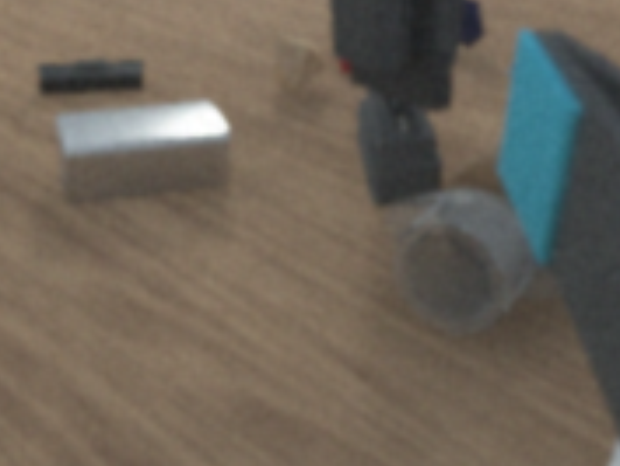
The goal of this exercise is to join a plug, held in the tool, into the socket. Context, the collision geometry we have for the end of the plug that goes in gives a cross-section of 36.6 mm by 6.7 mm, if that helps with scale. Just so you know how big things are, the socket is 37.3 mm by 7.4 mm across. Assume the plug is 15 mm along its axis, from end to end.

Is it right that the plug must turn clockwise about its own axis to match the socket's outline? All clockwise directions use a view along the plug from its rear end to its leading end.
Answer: yes
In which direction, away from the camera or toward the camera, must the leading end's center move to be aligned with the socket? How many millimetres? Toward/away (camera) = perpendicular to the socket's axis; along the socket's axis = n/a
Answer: Unclear from this view: probably between 1.0 mm away and 13.0 mm away. A closer look or another angle would help.
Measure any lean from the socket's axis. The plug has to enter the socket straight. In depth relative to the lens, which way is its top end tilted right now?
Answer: Away from the lens
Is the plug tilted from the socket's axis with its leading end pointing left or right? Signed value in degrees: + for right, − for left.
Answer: 2
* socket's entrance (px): [399, 108]
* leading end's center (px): [398, 96]
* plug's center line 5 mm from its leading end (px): [399, 79]
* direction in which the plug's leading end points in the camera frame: [0.00, 0.97, 0.23]
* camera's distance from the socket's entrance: 27.2 cm
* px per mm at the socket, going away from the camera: 1.3
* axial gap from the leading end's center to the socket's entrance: 6.4 mm
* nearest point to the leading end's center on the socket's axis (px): [401, 87]
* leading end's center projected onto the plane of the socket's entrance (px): [396, 117]
